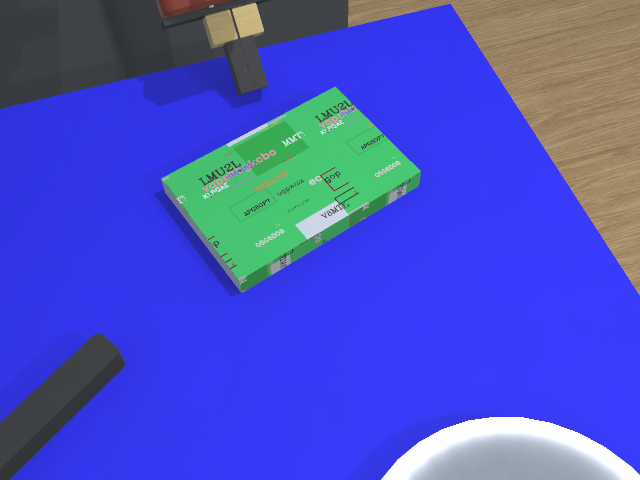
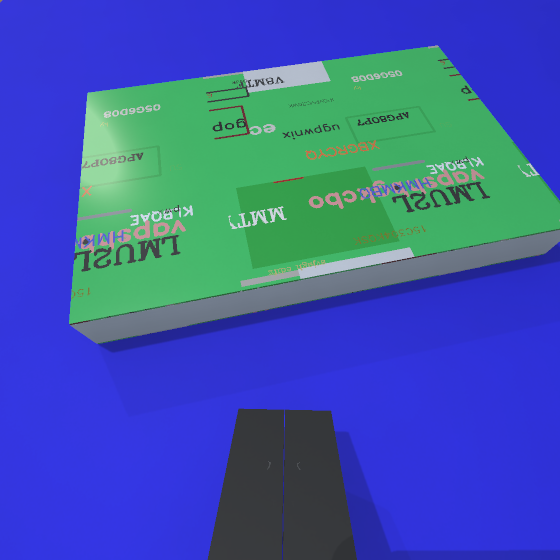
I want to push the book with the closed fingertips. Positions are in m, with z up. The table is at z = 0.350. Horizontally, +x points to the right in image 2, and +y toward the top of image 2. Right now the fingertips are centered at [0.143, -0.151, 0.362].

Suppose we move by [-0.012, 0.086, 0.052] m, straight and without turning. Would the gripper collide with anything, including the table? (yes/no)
no

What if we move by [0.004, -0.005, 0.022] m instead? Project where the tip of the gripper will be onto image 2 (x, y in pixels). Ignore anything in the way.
[299, 451]

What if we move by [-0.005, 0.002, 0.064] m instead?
[247, 386]

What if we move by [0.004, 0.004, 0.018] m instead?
[298, 415]

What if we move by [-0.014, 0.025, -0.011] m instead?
[246, 364]
